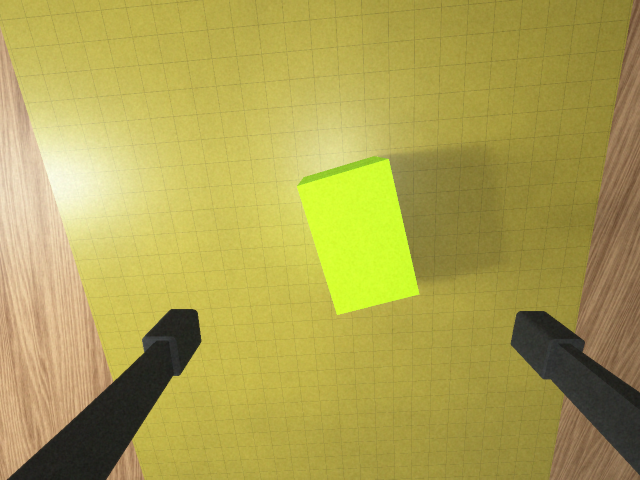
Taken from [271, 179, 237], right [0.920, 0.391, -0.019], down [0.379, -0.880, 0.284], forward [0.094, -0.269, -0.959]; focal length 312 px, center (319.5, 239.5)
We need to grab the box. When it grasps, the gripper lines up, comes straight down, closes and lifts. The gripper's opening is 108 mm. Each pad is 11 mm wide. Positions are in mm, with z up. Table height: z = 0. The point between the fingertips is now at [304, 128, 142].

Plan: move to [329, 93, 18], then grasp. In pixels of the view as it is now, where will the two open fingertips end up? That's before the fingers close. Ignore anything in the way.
[281, 286] and [422, 286]

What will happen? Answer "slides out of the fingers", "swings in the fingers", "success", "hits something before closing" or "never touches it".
slides out of the fingers

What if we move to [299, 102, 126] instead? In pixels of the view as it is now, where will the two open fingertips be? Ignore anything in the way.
[185, 351] and [444, 353]

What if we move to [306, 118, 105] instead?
[229, 303] and [459, 304]

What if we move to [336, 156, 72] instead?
[319, 236] and [518, 236]

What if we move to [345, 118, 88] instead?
[306, 314] and [510, 315]

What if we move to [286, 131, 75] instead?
[216, 244] and [415, 244]

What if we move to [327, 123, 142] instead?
[257, 359] and [560, 362]

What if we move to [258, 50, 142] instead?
[35, 442] and [303, 446]
